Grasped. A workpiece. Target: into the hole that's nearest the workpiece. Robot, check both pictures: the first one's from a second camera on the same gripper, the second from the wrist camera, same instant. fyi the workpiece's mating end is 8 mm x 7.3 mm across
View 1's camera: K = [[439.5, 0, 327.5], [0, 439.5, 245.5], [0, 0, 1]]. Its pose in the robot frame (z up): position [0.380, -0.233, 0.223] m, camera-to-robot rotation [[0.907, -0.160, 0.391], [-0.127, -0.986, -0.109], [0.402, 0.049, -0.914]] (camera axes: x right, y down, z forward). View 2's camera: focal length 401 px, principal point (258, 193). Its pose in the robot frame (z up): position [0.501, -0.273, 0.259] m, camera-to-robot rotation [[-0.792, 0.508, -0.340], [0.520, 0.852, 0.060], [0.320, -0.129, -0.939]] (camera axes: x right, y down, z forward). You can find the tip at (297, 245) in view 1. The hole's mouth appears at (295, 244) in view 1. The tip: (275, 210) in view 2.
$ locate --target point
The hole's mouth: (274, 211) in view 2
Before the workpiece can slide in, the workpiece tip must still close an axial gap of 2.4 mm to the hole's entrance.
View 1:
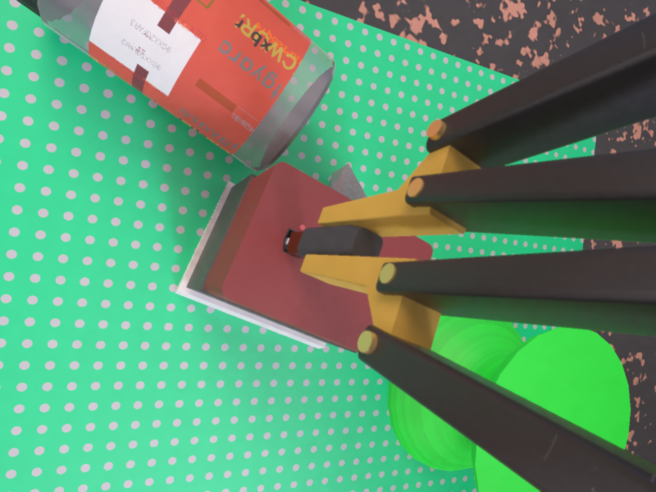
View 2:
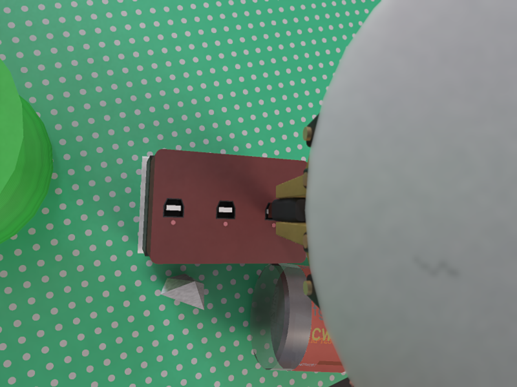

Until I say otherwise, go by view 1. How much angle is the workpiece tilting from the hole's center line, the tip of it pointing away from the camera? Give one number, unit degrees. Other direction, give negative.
-4

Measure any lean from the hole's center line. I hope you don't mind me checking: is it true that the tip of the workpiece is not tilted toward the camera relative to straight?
No

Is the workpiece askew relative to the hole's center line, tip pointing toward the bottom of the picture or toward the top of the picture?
Up

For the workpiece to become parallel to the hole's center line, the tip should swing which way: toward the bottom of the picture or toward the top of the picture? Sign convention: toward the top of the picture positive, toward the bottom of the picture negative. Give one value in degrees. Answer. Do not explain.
-3

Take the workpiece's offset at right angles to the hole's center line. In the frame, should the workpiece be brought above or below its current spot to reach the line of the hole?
Above

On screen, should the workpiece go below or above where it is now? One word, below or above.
above

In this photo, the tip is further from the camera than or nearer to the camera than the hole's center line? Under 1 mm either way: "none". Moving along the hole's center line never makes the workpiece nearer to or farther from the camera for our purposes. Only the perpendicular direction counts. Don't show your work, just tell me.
none

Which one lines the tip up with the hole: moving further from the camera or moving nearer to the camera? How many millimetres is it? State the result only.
0.4 mm further

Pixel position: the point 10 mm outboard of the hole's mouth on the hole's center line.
(306, 242)

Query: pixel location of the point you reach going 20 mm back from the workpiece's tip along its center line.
(325, 245)

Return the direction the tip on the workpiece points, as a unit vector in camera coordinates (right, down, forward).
[-0.51, 0.00, 0.86]

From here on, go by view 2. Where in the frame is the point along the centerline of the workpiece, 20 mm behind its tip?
(288, 210)

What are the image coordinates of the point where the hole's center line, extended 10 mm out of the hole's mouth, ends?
(281, 212)

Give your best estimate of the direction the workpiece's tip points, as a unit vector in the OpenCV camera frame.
[-0.23, 0.04, 0.97]

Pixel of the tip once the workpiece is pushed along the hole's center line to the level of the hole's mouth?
(274, 210)

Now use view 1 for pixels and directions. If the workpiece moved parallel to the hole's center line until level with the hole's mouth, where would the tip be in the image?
(294, 246)

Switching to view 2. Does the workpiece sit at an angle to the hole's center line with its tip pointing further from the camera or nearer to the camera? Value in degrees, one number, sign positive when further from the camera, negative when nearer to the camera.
+5

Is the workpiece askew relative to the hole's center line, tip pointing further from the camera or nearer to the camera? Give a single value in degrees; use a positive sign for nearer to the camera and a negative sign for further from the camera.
-5
